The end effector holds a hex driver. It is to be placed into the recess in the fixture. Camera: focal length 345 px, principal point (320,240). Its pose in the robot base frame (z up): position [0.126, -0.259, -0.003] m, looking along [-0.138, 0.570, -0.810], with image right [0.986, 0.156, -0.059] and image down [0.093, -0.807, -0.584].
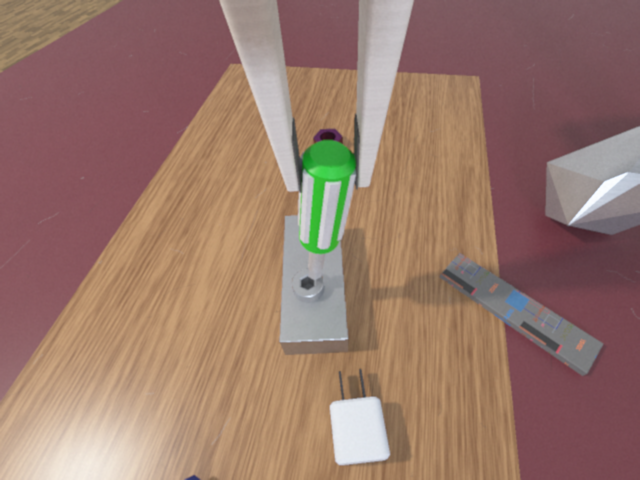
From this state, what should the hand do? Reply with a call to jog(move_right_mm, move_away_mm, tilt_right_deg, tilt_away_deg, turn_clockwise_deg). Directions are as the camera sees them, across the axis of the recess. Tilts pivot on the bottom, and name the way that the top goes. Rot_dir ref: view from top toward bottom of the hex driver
jog(-5.4, -2.0, -7, 3, 0)

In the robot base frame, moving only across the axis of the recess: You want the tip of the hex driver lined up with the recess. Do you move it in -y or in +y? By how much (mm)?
-y, 4 mm

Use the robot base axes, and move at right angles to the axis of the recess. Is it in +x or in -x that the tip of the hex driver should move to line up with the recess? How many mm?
-x, 4 mm

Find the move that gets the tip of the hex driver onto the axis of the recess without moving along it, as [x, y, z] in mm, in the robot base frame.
[-4.5, -3.6, 0.0]

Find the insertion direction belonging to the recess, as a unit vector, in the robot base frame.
[0.00, 0.00, -1.00]
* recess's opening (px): (307,282)
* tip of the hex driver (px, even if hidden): (314,274)
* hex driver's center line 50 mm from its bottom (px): (320,228)
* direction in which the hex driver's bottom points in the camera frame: [-0.07, 0.56, 0.82]
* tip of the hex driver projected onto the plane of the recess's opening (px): (315,278)
